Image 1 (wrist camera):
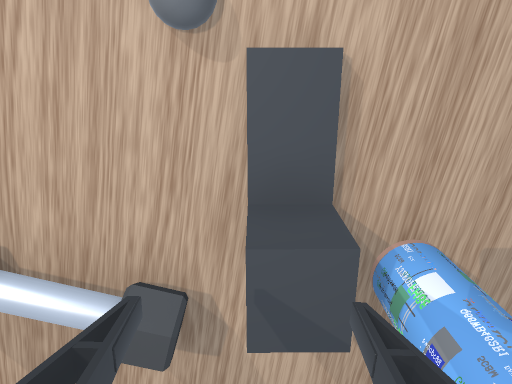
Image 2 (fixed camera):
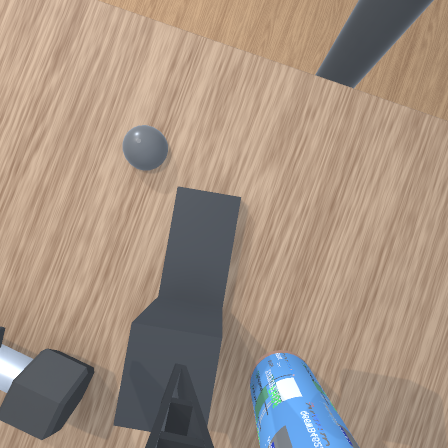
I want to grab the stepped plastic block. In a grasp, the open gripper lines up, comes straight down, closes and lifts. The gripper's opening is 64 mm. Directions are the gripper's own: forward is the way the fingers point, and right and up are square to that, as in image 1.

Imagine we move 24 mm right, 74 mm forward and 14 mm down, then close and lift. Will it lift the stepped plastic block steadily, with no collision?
Yes
